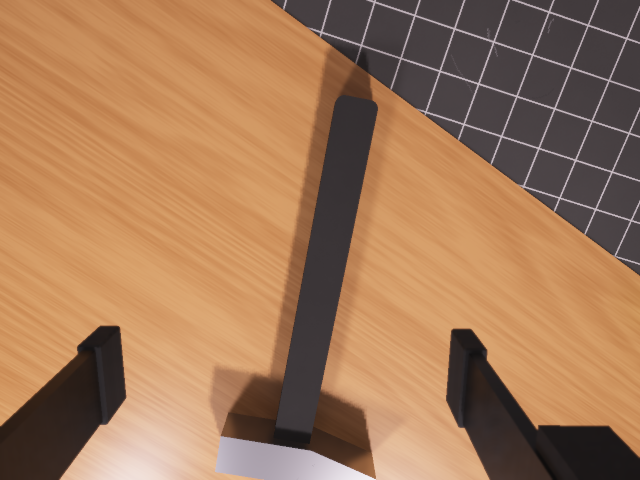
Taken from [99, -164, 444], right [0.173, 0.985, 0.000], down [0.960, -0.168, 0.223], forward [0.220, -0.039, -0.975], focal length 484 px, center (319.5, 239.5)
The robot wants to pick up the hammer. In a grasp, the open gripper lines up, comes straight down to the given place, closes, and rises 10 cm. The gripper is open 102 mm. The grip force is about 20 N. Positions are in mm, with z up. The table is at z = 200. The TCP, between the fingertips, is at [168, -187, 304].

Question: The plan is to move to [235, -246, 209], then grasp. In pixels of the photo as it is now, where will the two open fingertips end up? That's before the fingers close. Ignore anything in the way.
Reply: [120, 408] and [308, 409]

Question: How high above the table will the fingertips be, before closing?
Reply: 9 mm

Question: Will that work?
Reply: No.

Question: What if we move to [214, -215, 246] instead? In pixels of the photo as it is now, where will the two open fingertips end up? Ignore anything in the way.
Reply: [141, 402] and [365, 404]

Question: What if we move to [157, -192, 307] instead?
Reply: [93, 337] and [428, 340]

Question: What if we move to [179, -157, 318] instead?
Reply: [215, 401] and [568, 404]

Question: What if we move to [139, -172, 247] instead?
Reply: [195, 227] and [440, 229]

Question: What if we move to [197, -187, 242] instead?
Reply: [194, 355] and [420, 357]

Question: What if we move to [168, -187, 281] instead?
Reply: [149, 332] and [431, 334]

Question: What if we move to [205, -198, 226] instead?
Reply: [185, 358] and [393, 360]

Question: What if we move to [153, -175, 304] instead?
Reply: [147, 311] and [480, 314]
